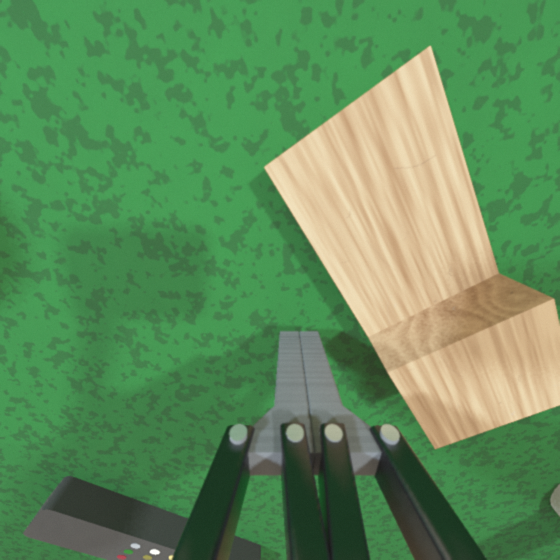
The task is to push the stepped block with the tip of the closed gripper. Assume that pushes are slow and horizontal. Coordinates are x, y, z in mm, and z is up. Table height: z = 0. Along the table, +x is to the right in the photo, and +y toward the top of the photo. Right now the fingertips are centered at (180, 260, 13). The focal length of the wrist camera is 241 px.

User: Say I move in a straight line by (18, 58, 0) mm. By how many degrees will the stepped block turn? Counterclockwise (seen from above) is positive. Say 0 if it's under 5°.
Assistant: -19

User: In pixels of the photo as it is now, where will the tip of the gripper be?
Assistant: (351, 211)

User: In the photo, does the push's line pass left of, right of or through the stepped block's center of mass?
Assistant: Left of it

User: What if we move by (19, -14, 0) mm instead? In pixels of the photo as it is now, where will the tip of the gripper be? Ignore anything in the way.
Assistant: (336, 364)

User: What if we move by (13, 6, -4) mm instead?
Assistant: (326, 324)

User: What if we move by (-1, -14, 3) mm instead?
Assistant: (296, 367)

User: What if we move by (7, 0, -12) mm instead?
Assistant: (310, 325)

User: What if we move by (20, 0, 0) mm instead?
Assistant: (341, 340)

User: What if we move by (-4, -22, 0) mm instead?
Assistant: (288, 376)
